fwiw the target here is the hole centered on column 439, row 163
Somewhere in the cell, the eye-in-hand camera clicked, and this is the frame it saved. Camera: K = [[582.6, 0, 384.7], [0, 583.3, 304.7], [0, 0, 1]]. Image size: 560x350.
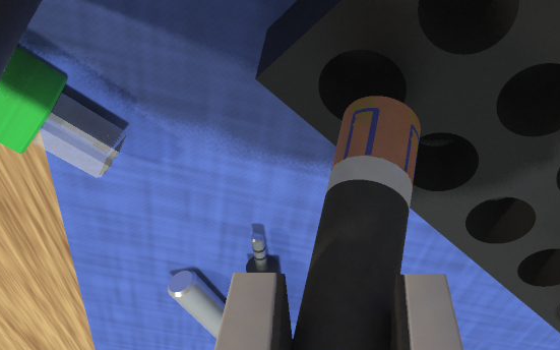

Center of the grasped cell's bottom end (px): (381, 125)
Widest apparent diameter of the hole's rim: 78 px
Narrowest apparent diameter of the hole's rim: 58 px
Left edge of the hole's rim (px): (400, 164)
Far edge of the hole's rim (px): (438, 191)
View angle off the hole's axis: 43°
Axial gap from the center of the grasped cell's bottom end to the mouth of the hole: 6.7 mm
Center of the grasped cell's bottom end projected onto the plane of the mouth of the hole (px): (382, 101)
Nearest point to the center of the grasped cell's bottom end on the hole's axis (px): (440, 186)

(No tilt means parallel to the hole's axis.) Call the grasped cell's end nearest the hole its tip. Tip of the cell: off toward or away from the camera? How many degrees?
Toward, 6°

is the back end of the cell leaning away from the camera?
yes

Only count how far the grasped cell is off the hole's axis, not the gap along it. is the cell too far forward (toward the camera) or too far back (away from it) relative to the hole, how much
too far forward, 15.7 mm

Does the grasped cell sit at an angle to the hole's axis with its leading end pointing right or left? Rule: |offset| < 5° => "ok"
Right

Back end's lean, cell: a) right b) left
b
